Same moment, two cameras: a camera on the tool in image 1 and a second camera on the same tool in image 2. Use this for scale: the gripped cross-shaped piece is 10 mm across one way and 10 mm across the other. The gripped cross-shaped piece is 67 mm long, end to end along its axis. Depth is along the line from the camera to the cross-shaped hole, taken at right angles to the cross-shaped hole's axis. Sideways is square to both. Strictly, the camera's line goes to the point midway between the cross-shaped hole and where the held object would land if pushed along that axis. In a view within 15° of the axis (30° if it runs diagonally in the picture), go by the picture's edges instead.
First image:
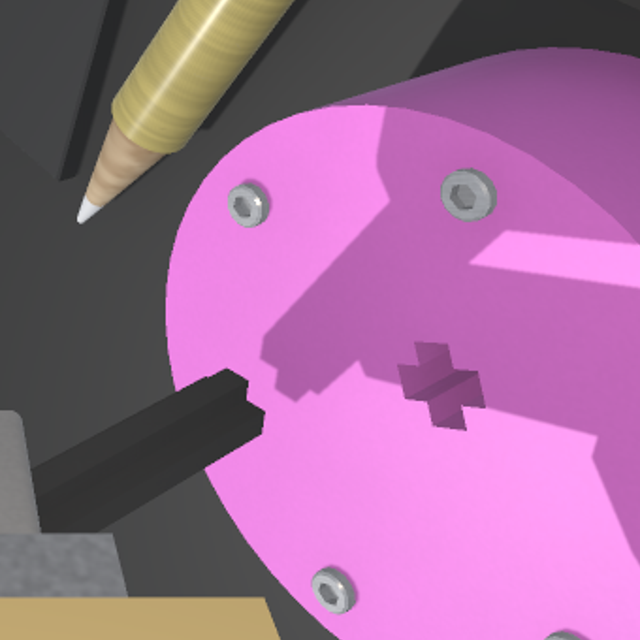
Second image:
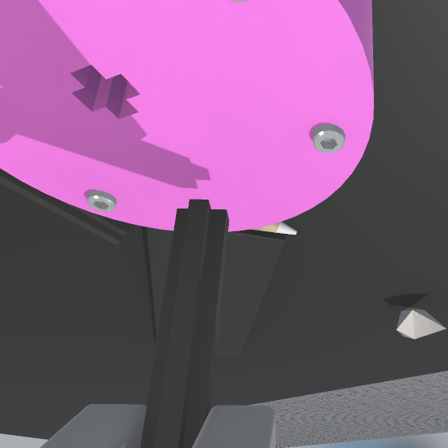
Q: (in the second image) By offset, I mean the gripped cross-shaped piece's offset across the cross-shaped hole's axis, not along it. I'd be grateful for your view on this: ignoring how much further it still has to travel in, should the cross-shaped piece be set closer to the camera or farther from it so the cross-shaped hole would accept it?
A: closer
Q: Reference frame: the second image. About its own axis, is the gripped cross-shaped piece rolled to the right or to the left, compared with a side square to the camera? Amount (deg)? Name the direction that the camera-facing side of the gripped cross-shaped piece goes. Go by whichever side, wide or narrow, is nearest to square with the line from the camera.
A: left, 14.1°
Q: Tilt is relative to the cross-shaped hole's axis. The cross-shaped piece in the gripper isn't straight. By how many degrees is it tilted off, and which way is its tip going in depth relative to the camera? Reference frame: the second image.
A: 2.7°, tip away from the camera
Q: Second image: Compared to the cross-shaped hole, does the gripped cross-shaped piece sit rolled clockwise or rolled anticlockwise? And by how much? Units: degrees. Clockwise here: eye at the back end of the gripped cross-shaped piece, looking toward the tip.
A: clockwise, 24.8°
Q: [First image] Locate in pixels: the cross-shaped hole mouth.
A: x=440, y=385
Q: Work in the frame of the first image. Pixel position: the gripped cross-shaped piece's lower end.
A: x=233, y=404
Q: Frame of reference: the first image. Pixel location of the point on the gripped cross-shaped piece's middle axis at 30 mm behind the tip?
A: x=77, y=492
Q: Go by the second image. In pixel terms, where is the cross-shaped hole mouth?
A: x=105, y=93
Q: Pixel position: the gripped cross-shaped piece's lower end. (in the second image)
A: x=203, y=214
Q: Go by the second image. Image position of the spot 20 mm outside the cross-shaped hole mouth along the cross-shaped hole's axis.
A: x=81, y=191
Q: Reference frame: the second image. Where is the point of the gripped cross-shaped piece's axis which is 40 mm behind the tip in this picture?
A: x=179, y=405
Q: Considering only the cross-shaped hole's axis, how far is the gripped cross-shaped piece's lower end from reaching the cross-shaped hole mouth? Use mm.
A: 8.5 mm
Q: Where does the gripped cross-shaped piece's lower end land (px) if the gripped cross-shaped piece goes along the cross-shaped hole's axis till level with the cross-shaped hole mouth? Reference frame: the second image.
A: x=208, y=180
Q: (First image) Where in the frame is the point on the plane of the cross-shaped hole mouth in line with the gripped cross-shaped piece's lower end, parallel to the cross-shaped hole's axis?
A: x=274, y=384
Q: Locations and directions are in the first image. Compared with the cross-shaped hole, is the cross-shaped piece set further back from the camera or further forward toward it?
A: Further back
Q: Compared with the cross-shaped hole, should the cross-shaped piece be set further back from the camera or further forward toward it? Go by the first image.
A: Further forward
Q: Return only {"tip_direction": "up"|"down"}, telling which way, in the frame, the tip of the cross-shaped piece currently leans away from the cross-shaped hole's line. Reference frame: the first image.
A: {"tip_direction": "up"}
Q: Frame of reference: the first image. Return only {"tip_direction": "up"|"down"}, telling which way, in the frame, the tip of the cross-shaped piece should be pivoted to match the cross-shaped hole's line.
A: {"tip_direction": "down"}
